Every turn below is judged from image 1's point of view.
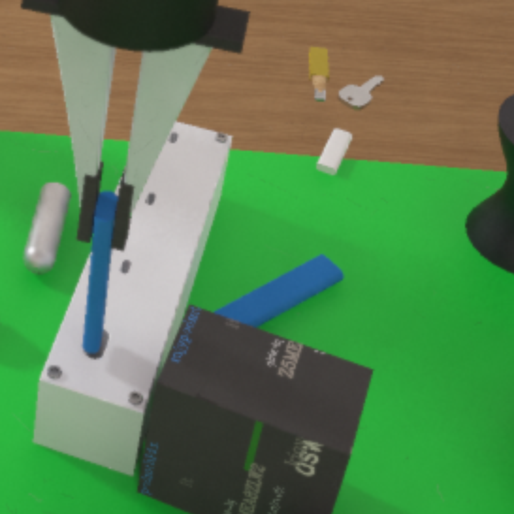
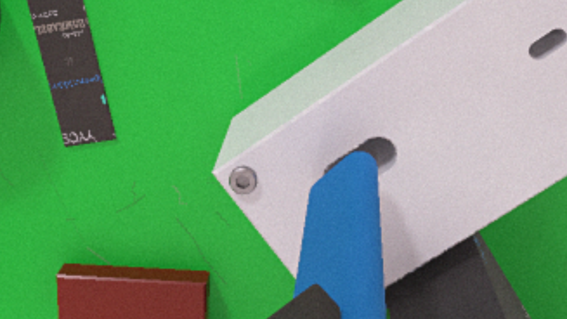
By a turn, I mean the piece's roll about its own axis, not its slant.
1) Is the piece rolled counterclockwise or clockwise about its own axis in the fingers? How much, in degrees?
Counterclockwise, 3°
